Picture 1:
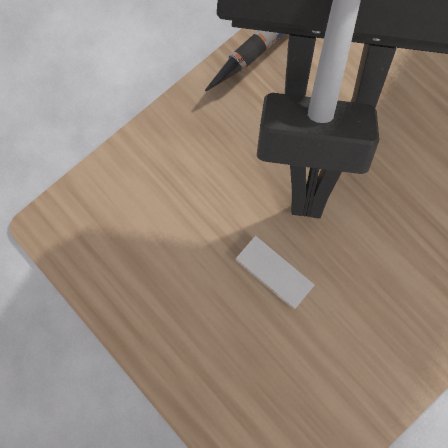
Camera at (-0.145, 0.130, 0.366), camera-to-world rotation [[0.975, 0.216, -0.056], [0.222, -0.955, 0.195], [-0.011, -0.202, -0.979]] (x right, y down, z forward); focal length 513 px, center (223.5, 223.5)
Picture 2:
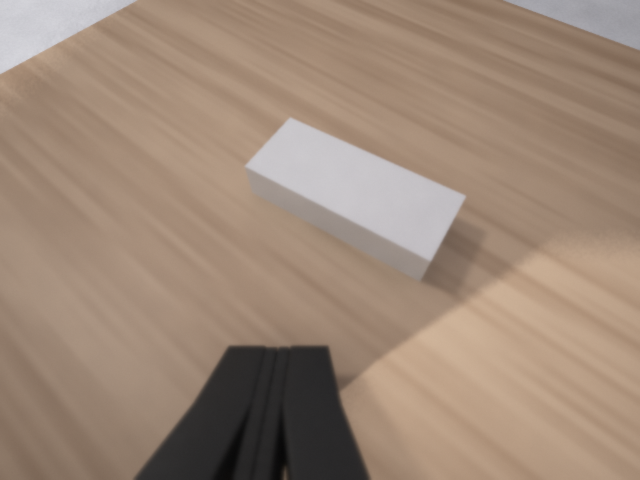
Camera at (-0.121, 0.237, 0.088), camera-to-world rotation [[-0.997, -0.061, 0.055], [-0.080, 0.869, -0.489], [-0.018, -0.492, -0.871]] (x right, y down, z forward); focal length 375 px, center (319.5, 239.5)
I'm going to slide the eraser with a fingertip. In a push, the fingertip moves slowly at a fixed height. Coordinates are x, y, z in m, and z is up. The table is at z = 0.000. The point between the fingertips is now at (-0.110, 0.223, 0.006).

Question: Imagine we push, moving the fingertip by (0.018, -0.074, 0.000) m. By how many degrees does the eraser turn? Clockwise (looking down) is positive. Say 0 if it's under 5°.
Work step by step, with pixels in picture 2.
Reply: The push goes from (279, 375) to (252, 119).
In picture 2, it goes mostly up.
The center of mass is at (350, 194).
The push's line passes left of the center of mass.
Pushing up, left of the center of mass, turns it clockwise.
Answer: 31
